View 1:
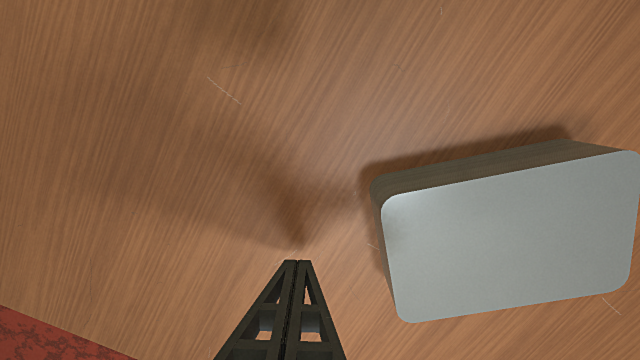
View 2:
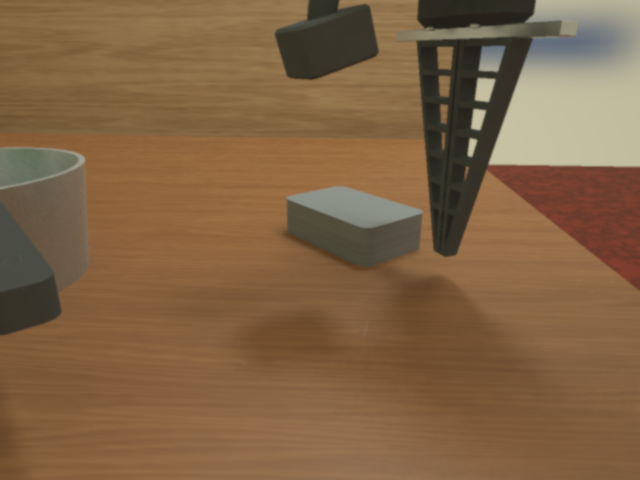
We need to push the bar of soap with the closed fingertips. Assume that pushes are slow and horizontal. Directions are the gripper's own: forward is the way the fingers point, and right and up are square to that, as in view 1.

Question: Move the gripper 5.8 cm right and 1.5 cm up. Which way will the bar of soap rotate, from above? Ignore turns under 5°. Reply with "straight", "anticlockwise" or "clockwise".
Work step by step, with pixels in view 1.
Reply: The push goes from (297, 267) to (435, 241).
In view 1, it goes mostly right.
The center of mass is at (488, 229). Projected to the push's height, it's at (491, 232).
The push's line passes through the center of mass.
Pushing right, through the center of mass, slides it with almost no turn.
Answer: straight
